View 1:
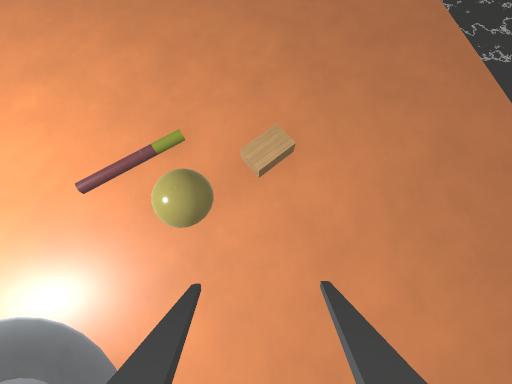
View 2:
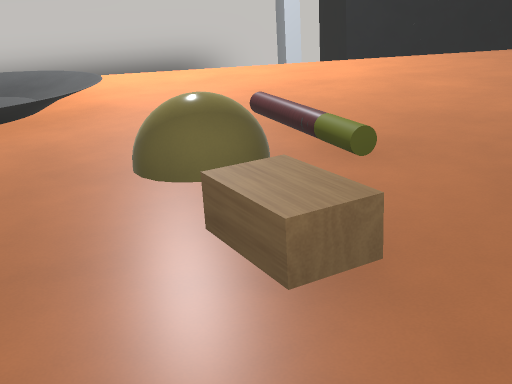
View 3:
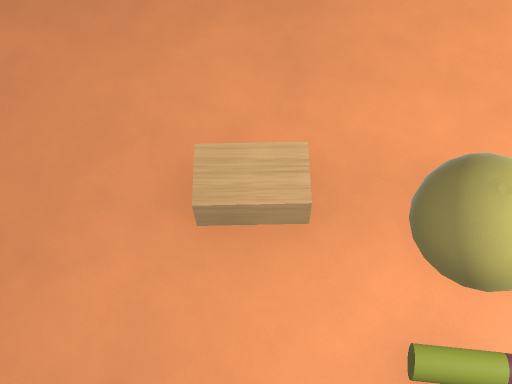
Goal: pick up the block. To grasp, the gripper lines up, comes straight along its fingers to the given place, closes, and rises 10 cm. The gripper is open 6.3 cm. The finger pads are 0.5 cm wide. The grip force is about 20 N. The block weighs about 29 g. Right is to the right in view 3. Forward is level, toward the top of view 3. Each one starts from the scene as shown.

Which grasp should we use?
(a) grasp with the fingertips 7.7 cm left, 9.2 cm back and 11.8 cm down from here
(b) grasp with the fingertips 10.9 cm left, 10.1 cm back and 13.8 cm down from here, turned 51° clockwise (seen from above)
(b)

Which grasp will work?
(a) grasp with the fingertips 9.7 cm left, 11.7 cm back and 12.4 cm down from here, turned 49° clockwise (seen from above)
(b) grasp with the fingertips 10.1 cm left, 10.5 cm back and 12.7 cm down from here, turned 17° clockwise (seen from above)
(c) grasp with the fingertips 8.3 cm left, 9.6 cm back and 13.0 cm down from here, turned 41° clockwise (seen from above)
(a)

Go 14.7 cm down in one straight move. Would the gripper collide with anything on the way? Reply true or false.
true

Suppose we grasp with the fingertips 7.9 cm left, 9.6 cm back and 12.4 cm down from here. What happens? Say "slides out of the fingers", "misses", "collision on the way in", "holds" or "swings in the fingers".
slides out of the fingers

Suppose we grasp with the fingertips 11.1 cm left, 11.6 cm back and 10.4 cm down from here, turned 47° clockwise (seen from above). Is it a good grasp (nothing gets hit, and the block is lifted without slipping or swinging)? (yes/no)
no

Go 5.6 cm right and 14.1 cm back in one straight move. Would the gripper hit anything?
No

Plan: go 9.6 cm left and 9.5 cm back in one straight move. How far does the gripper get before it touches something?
All the way

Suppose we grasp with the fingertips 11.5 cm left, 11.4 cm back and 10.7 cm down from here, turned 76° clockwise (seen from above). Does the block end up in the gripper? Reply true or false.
false

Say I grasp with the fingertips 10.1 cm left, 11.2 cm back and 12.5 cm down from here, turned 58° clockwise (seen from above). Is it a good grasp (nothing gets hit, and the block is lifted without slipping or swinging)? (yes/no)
yes

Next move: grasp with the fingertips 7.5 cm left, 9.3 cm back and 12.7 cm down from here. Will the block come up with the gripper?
No

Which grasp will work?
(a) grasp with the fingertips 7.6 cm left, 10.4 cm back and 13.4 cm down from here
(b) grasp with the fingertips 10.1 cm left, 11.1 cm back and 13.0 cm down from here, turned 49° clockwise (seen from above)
(b)

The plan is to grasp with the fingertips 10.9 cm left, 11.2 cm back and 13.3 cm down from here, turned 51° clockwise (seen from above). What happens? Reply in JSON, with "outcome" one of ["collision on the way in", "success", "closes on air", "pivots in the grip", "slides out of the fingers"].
{"outcome": "success"}

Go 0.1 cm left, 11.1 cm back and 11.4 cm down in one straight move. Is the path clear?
No.

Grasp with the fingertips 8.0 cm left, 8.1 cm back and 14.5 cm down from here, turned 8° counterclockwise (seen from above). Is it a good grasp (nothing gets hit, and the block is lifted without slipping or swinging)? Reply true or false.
false

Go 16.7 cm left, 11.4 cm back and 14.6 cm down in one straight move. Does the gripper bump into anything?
Yes.
